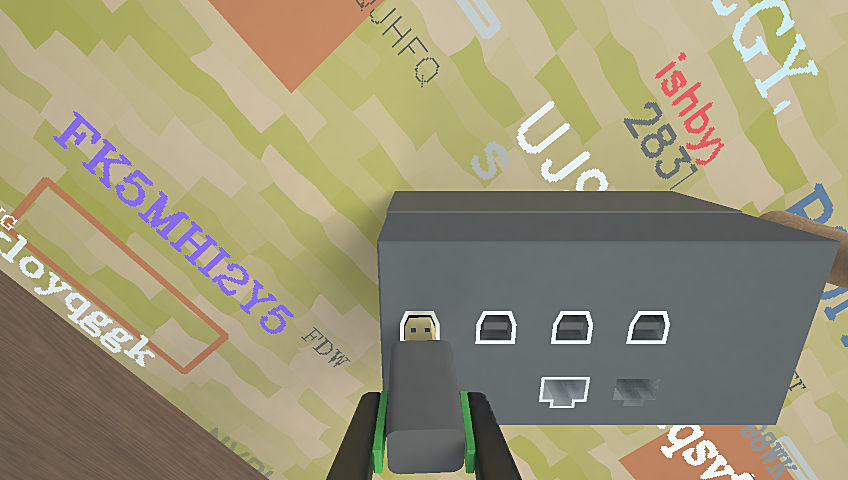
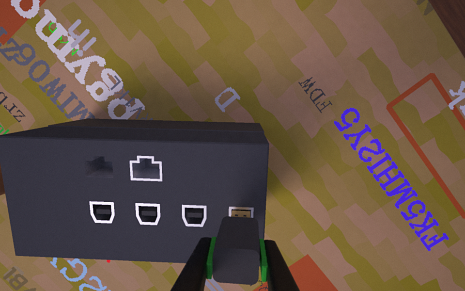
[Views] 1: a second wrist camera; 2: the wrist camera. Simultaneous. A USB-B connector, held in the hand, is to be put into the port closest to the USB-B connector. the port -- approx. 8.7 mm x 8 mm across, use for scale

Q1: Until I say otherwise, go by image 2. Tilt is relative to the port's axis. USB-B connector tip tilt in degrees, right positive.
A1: 2
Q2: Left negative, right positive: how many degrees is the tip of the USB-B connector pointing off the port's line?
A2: 2°
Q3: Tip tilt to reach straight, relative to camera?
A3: 5° toward the camera.
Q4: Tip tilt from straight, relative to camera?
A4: 5° away from the camera.
